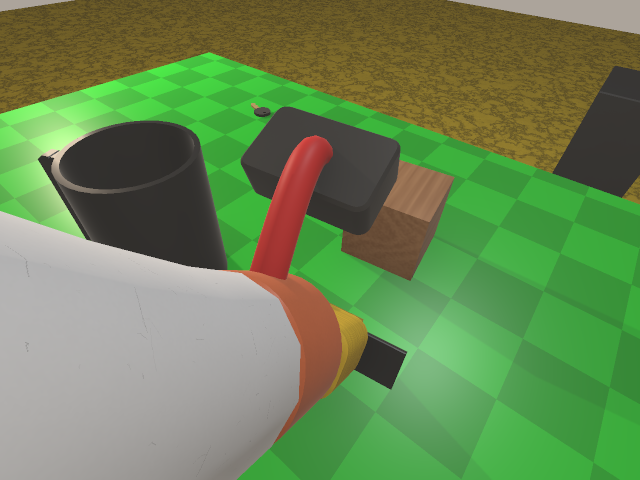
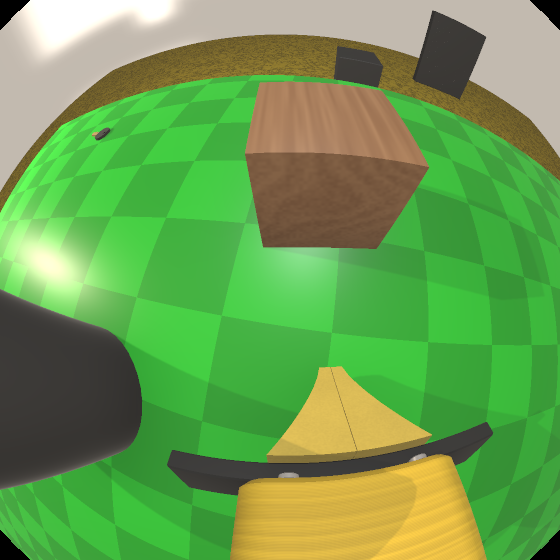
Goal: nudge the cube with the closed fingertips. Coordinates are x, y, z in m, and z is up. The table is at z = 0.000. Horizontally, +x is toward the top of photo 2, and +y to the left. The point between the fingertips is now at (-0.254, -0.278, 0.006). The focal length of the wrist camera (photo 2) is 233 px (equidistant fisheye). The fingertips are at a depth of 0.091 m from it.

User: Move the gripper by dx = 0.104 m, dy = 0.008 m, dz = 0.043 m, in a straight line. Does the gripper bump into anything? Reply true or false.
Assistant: true

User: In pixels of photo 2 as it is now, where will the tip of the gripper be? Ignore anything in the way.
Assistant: (304, 117)

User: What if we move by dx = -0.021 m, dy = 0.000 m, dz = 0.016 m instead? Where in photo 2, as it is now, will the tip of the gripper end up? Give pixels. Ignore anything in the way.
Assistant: (337, 430)

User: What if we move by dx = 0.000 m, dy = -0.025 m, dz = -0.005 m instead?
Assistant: (380, 368)

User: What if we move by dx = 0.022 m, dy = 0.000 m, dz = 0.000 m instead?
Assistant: (327, 322)
